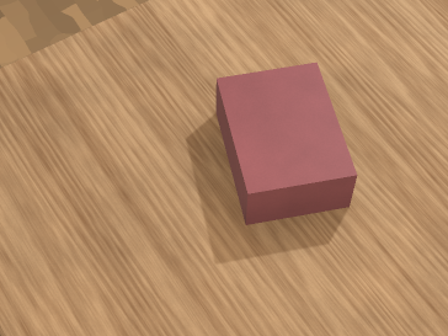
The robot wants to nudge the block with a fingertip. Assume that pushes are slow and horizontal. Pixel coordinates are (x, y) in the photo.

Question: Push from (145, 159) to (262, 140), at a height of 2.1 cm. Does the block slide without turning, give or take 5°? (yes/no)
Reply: yes
